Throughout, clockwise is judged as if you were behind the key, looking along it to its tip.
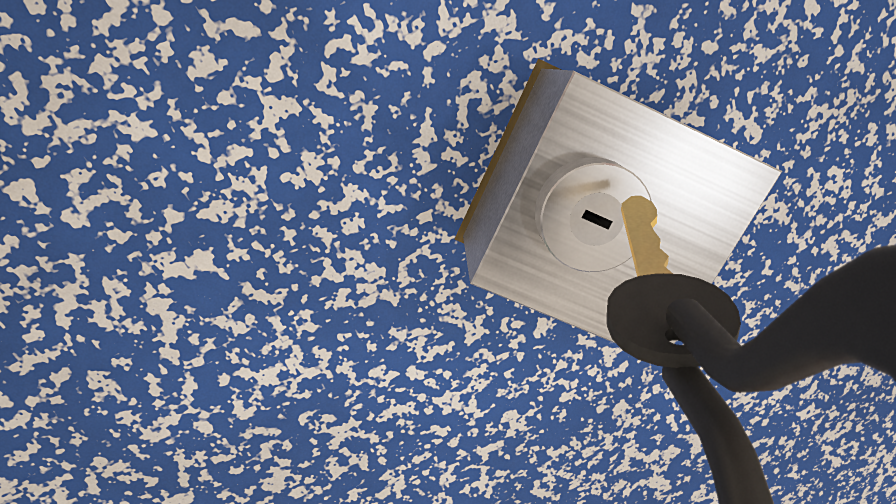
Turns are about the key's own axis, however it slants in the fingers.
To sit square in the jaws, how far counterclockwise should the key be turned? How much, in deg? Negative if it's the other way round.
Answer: -3
